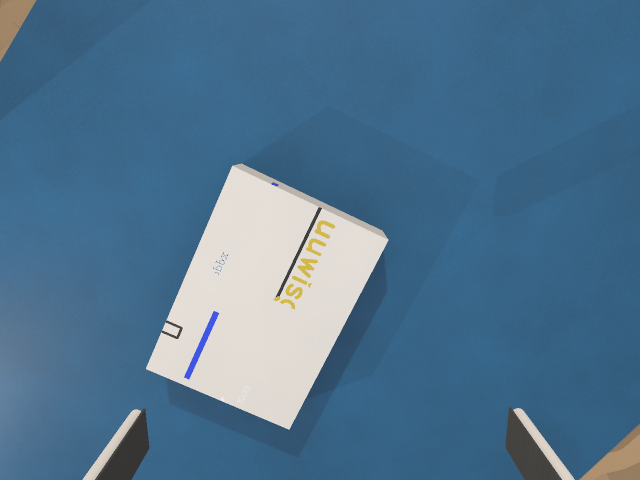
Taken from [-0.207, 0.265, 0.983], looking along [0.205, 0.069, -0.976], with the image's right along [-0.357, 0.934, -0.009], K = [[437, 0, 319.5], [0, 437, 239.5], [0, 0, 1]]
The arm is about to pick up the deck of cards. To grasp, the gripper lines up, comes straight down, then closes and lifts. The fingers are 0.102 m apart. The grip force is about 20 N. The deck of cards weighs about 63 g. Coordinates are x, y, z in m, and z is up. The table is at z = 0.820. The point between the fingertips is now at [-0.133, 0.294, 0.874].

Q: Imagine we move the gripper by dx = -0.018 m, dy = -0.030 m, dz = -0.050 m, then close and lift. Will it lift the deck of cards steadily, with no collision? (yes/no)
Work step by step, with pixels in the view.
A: Open fingertips: [136, 282] and [403, 280]
Their height above the table: 0.004 m
Way in: clear.
The fingers overlap it by 0.012 m from their tips.
Width at the pads: 0.070 m
Once gripped, the pads press on it about 25° from head-on.
Weight: about 63 g
Center of mass: [265, 298], 0.006 m horizontally from the middle of where it's gripped
The pads can hold that.
Answer: yes
